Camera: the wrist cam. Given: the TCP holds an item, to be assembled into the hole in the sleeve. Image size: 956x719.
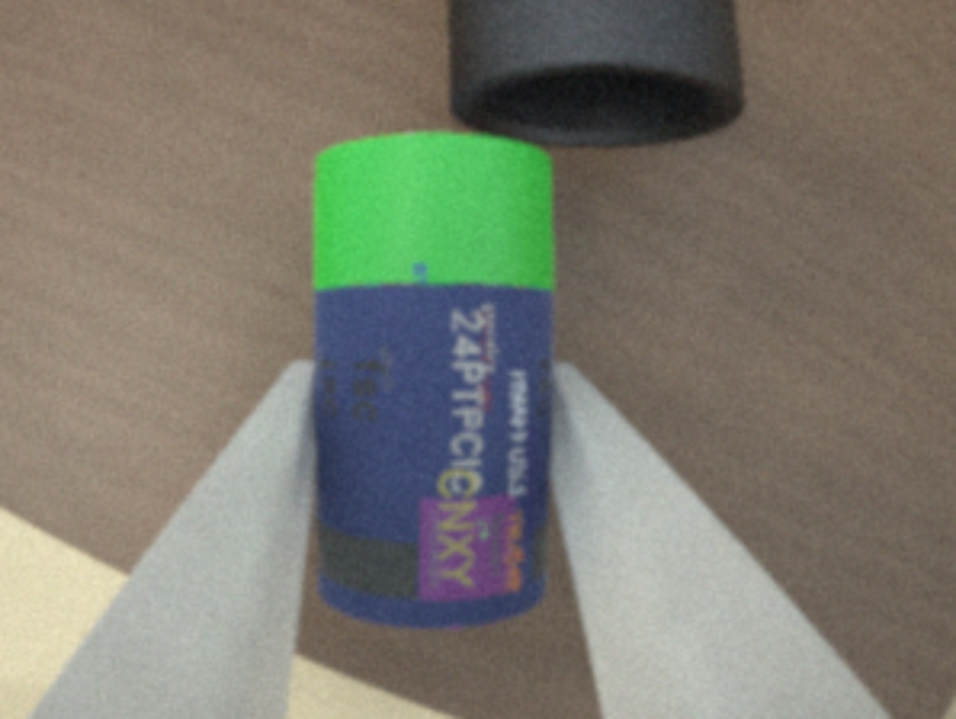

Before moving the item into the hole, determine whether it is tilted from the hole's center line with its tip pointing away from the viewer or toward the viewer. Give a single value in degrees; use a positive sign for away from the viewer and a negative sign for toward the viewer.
+1

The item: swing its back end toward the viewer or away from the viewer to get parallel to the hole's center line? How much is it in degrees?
1 degree away
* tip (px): [433, 161]
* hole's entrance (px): [597, 114]
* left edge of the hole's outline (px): [481, 113]
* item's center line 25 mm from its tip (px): [433, 338]
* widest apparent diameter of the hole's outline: 232 px
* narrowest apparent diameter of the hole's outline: 66 px
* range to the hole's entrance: 11.1 cm
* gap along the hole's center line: 8 mm
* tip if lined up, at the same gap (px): [599, 164]
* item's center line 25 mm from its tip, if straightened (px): [432, 338]
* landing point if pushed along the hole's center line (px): [432, 110]
